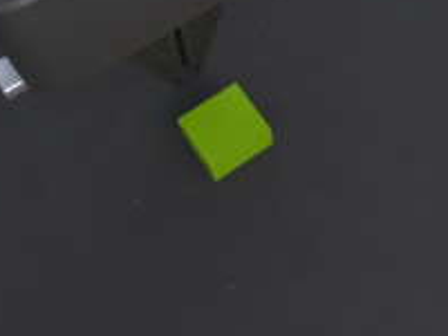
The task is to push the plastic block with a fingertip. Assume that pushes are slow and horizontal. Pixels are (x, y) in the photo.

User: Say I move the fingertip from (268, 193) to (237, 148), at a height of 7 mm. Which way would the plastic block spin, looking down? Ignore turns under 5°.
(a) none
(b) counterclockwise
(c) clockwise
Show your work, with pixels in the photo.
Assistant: In the photo, it goes mostly up.
The center of mass is at (225, 131).
The push's line passes through the center of mass.
Pushing up, through the center of mass, slides it with almost no turn.
Answer: a
